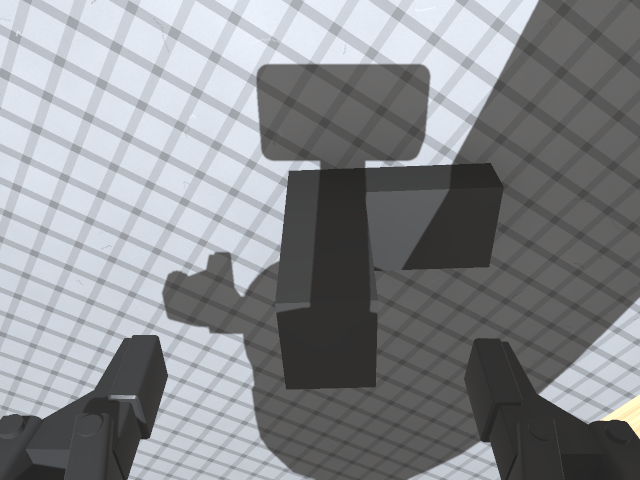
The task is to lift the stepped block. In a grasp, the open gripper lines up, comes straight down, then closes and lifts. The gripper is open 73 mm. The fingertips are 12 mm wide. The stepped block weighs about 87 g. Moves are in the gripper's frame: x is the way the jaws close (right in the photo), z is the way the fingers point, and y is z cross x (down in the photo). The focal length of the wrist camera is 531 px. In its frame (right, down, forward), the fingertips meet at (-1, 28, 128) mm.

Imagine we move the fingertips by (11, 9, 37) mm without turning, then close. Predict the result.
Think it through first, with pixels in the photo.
Open fingertips: (232, 284) and (470, 287)
Their height above the table: 51 mm
Way in: clear.
The fingers overlap it by 21 mm from their tips.
Width at the pads: 27 mm
Once gripped, the pads press on it head-on.
Weight: about 87 g
Center of mass: (359, 251), 12 mm horizontally from the middle of where it's gripped
The pads can hold that.
Answer: It's held firmly, and lifts cleanly.
